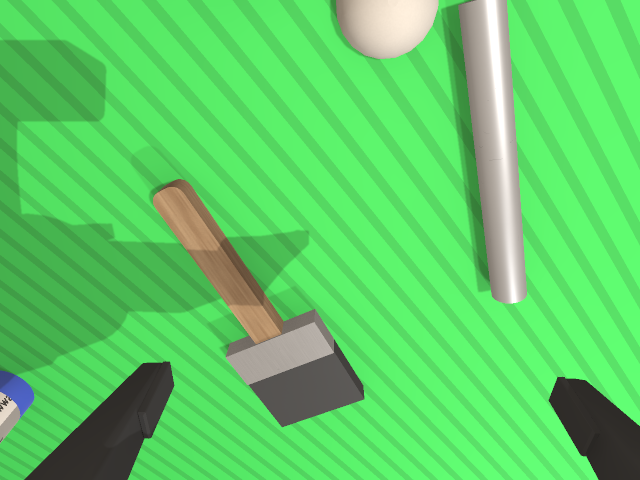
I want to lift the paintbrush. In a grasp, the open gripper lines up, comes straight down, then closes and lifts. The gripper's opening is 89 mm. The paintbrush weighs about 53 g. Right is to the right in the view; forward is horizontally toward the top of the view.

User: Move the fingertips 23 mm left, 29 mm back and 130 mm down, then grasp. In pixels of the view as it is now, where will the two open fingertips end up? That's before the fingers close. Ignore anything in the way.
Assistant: [221, 237] and [383, 243]

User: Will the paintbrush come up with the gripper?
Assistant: No

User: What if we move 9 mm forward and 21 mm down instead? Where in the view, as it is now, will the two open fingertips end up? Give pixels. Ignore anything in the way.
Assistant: [194, 290] and [523, 303]

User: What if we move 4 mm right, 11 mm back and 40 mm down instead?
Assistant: [230, 310] and [497, 320]

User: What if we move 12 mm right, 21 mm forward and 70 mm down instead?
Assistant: [261, 188] and [507, 197]

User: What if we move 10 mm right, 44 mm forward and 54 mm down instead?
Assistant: [242, 134] and [535, 144]

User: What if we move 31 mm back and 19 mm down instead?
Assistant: [209, 402] and [497, 413]

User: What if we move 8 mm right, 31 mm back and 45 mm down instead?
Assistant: [249, 346] and [494, 355]

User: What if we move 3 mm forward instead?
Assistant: [171, 364] and [555, 379]
